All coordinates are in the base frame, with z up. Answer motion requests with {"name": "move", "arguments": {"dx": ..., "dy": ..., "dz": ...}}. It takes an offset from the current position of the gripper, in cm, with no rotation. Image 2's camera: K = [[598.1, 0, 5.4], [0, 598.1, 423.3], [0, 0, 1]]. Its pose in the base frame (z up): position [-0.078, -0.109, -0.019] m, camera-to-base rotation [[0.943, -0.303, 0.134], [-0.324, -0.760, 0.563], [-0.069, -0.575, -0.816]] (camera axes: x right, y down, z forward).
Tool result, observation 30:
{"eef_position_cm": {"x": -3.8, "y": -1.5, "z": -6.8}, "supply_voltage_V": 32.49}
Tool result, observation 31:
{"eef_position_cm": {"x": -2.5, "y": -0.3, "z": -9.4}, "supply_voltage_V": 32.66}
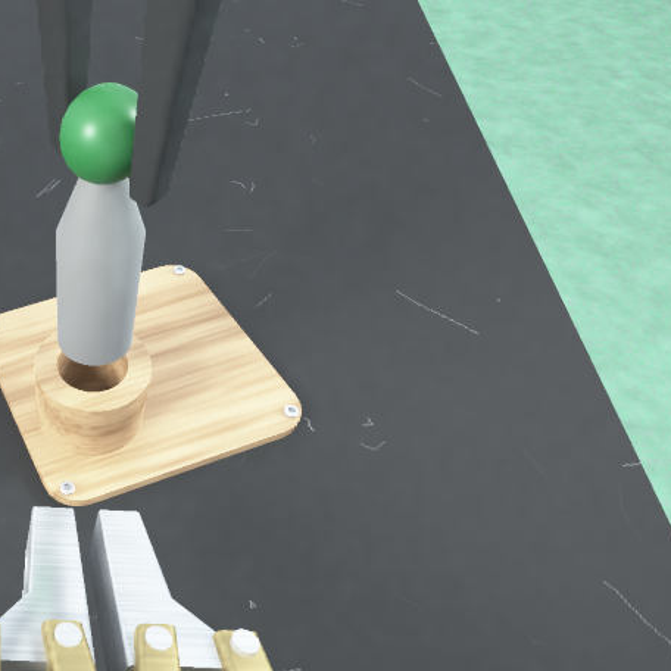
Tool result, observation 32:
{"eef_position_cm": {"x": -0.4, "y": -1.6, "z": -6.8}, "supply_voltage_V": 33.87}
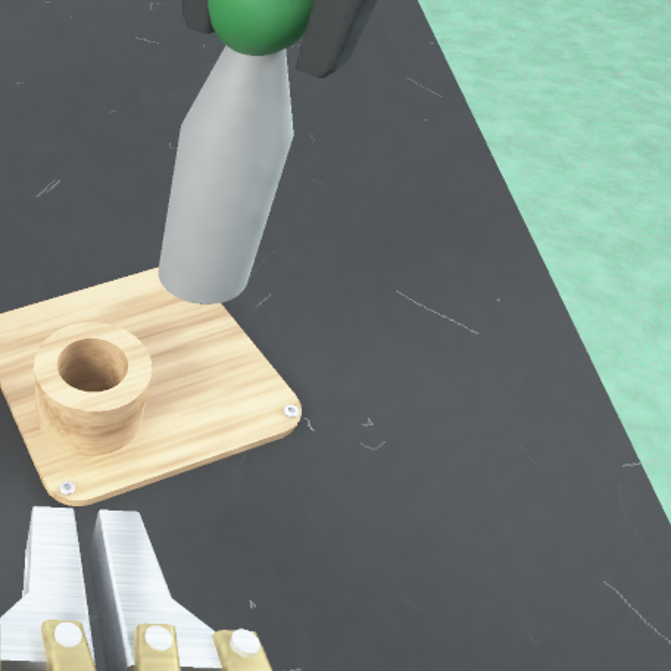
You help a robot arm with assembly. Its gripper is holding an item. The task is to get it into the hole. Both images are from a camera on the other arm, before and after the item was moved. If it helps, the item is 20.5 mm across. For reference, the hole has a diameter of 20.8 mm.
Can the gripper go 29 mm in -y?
{"name": "move", "arguments": {"dx": 0.0, "dy": -2.9, "dz": 0.0}}

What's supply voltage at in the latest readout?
33.87 V
